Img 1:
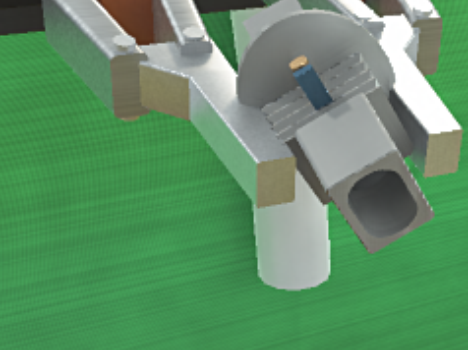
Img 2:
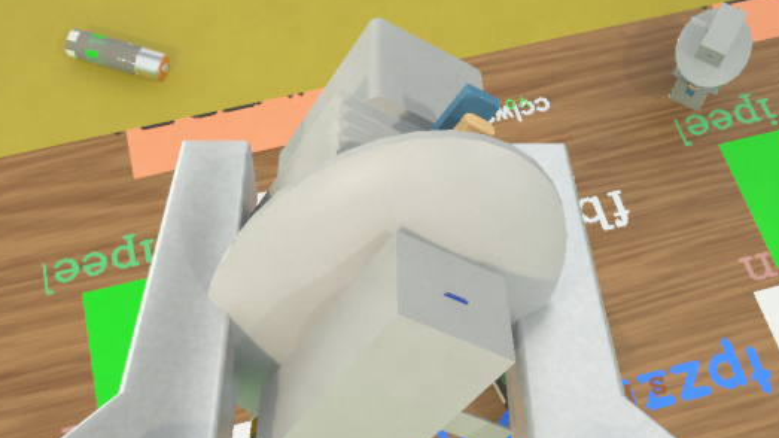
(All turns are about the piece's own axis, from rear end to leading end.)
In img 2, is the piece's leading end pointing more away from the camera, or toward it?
away

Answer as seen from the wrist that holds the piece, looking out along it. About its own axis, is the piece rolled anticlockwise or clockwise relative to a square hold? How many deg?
30.5° clockwise
